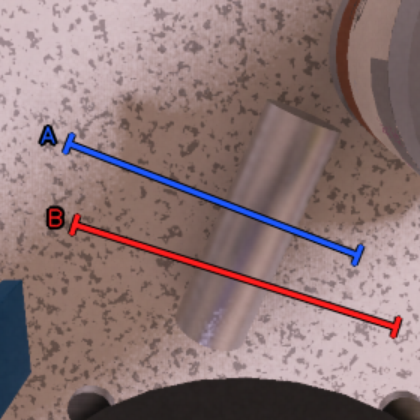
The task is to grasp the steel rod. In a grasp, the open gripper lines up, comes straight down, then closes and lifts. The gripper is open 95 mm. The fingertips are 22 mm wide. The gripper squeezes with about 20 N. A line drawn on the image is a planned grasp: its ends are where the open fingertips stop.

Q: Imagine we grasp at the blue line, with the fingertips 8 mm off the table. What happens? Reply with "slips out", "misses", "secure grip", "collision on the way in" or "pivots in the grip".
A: secure grip
